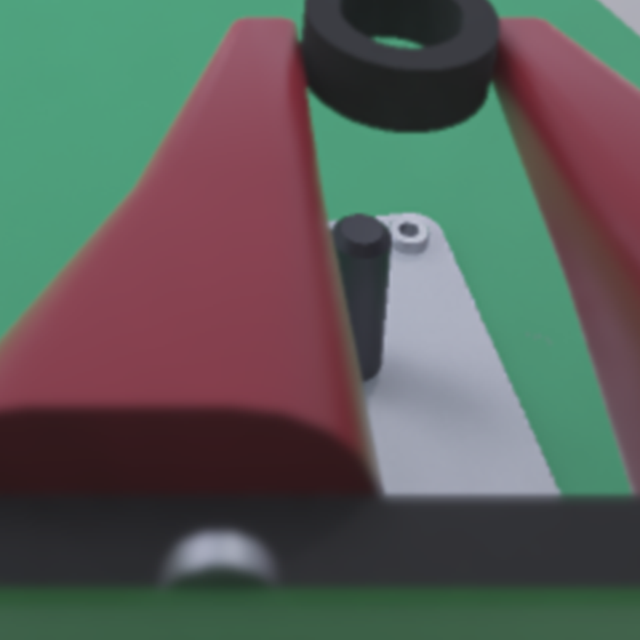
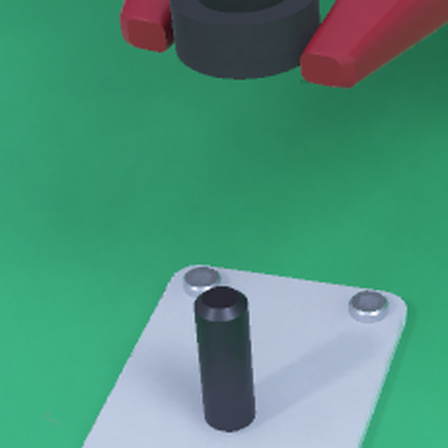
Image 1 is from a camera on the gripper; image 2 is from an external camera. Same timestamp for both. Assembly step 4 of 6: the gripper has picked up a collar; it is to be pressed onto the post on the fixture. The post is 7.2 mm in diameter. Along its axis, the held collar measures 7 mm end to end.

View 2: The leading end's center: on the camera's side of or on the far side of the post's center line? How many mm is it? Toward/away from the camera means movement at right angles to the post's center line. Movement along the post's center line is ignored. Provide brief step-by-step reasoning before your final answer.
View 2: leading end at (248, 45), post at (220, 297)
View 1: leading end at (392, 73), post at (362, 228)
Let g be the gap along the axis, d the offset away from view 2's camera, and s the offset to the right in view 2
s ≈ 5.8 mm
In view 2 it looks 30.7 mm out along the axis: 0.79 g + 0.62 d - 0.01 s = 30.7
In view 1 it looks 14.3 mm out along the axis: 0.74 g - 0.54 d - 0.4 s = 14.3
Solving: g = 30.4 mm, d = 10.9 mm
Answer: 10.9 mm to the far side

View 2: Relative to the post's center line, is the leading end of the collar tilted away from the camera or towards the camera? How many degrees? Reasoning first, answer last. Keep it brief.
If it were straight, the collar would be seen about 60° from end-on
It's seen about 63° from end-on
Its top leans 63 - 60 = 3° away from the camera, so its leading end points towards the camera
Answer: 3° towards

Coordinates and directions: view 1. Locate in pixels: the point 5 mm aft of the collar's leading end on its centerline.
(398, 29)

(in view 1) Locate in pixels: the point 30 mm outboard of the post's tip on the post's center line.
(376, 7)

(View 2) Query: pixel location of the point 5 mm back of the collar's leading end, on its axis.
(245, 7)

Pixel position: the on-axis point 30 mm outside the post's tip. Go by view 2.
(204, 98)

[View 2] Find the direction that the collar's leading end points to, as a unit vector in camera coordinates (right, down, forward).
[0.05, 0.76, 0.65]

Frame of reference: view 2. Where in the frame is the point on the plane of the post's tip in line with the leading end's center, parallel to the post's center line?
(260, 244)

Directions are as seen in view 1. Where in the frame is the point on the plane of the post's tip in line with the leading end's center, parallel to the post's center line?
(374, 312)

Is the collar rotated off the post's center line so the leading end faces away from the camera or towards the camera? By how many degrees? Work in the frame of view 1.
1° away
